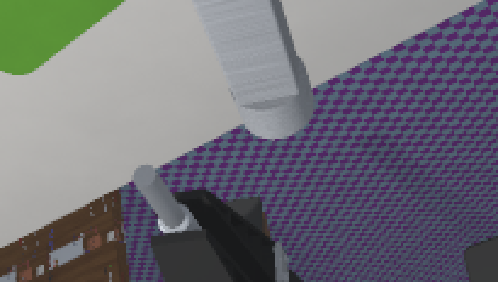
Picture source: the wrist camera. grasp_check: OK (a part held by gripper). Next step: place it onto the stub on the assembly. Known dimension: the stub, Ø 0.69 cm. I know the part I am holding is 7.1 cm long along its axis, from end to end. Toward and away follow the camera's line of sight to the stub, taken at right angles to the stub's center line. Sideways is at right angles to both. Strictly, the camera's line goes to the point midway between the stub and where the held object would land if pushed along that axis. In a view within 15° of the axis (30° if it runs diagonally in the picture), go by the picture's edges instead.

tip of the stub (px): (144, 175)
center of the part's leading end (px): (278, 108)
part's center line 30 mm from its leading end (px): (248, 26)
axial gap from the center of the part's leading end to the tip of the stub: 0.0173 m
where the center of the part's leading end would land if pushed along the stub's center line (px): (289, 144)
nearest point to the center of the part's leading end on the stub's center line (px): (121, 143)

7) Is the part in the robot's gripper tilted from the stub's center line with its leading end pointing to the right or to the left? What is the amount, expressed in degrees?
right, 1 deg
